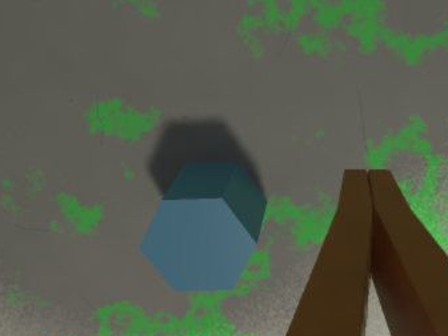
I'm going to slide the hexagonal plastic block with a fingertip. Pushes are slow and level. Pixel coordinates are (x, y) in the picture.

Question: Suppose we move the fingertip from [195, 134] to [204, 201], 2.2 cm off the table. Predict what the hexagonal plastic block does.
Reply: It slides along with almost no turn.
